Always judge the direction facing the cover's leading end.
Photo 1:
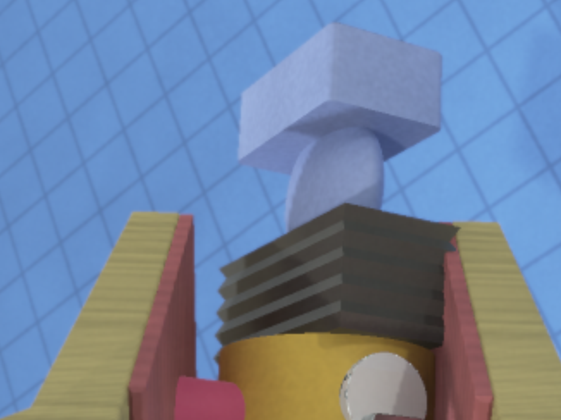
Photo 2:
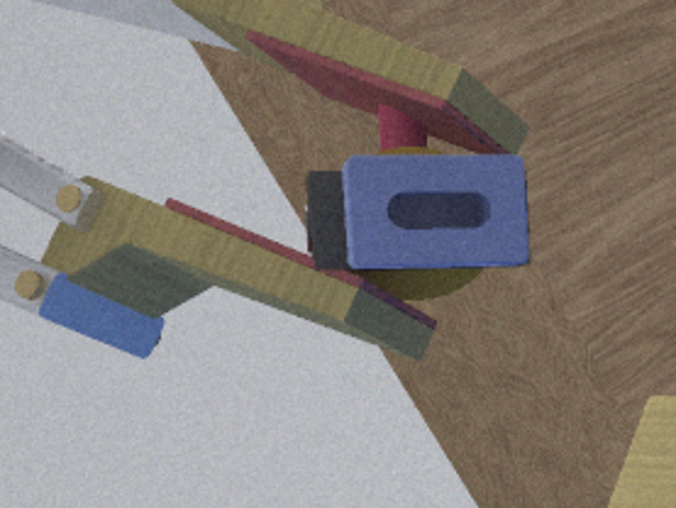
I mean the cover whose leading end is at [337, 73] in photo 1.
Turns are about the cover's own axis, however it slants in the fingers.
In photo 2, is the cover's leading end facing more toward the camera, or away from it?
Toward
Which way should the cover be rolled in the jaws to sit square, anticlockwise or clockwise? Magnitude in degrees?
28 degrees clockwise
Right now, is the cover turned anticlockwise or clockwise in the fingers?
Anticlockwise
